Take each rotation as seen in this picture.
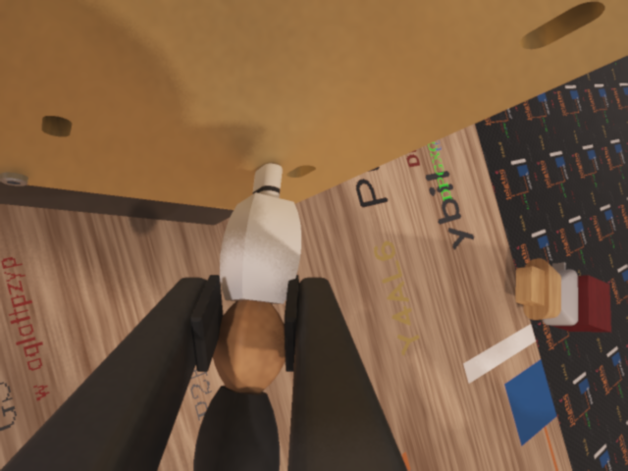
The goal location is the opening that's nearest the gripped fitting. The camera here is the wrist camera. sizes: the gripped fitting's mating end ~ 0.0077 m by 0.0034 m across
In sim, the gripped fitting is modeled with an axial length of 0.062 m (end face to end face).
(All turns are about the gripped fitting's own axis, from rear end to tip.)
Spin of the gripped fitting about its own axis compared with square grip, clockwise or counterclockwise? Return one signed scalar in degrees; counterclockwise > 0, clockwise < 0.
-29
